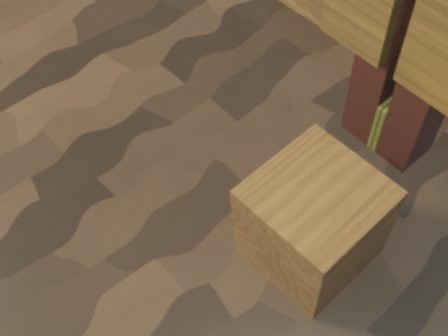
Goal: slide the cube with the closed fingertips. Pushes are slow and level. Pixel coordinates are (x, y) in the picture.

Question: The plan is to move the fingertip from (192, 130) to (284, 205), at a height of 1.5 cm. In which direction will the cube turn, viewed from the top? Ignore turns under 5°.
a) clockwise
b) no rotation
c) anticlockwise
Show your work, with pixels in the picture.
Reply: In the picture, it goes mostly right.
The center of mass is at (313, 223). Projected to the push's height, it's at (312, 229).
The push's line passes through the center of mass.
Pushing right, through the center of mass, slides it with almost no turn.
Answer: b
